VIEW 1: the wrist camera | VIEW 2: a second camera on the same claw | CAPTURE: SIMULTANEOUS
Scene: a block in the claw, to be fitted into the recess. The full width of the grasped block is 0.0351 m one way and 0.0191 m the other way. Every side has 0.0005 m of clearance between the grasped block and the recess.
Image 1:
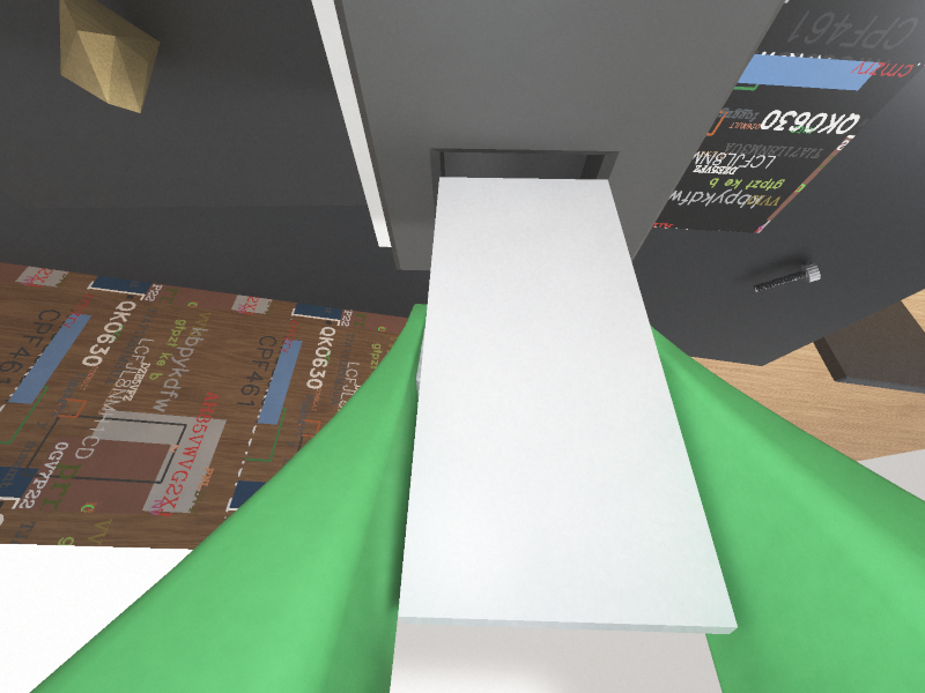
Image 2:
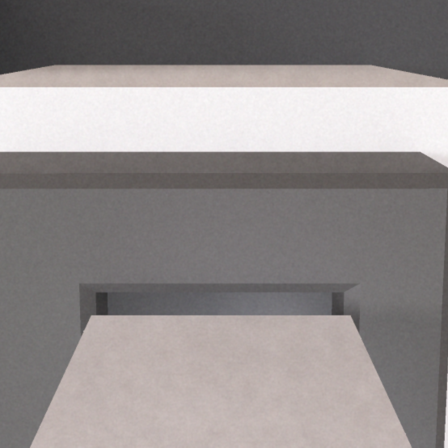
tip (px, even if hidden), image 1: (517, 213)
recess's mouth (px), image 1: (516, 199)
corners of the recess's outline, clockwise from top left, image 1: (439, 157), (606, 160), (579, 233), (443, 230)
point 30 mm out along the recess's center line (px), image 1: (523, 297)
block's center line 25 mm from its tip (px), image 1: (523, 299)
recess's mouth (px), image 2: (220, 363)
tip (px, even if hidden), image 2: (220, 379)
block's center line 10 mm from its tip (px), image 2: (220, 414)
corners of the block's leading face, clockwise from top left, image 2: (97, 318), (344, 318), (341, 438), (100, 438)
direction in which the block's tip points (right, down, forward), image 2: [0.00, -0.16, 0.99]
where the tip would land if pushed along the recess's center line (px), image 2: (220, 363)
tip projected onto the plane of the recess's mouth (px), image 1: (516, 199)
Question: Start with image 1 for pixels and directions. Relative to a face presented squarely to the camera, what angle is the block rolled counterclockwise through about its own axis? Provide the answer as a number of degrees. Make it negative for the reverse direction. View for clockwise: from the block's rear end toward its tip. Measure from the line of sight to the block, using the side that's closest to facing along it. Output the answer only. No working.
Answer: -11
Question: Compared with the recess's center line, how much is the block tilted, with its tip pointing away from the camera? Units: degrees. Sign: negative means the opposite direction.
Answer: 0
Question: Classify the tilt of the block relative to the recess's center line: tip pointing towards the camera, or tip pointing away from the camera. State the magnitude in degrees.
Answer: 0°
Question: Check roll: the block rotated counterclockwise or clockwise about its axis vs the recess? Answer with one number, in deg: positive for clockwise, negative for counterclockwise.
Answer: 0
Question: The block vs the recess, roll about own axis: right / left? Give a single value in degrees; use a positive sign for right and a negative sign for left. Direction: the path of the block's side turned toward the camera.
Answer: 0
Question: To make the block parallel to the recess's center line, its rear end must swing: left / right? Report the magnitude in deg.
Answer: 0°
